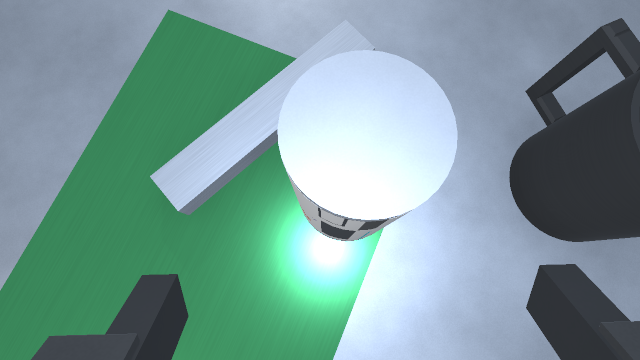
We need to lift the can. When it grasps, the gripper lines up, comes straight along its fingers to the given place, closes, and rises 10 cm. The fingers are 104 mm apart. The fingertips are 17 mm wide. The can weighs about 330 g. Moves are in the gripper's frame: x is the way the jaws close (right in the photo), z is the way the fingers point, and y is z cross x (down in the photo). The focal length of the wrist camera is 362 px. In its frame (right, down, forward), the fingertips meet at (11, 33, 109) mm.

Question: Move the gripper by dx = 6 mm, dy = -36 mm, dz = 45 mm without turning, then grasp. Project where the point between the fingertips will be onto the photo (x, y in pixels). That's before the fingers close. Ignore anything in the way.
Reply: (364, 125)

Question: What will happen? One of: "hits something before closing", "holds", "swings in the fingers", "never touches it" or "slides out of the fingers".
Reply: holds
